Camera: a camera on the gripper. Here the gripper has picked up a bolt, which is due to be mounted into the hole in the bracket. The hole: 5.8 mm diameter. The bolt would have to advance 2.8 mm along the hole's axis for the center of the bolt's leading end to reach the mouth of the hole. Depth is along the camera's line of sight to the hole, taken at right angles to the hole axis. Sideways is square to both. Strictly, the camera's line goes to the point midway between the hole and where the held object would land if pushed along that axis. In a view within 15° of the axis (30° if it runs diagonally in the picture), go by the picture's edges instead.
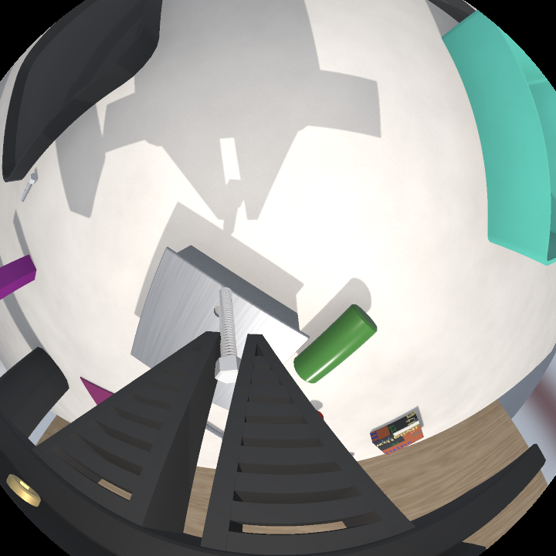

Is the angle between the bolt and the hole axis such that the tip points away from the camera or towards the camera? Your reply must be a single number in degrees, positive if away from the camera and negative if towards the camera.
-10
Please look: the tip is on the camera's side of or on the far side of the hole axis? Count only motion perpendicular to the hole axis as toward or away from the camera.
camera's side
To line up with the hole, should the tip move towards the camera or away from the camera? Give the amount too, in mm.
11 mm away
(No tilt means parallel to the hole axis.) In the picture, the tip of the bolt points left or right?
left
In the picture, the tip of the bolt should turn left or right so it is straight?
right
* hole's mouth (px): (220, 311)
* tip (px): (225, 291)
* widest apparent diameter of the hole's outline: 14 px
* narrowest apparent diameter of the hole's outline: 12 px
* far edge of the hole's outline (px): (217, 317)
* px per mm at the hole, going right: 2.4
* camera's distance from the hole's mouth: 8.8 cm
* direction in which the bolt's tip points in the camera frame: [-0.19, -0.65, 0.74]
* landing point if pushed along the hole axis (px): (227, 288)
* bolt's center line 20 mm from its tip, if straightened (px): (208, 320)
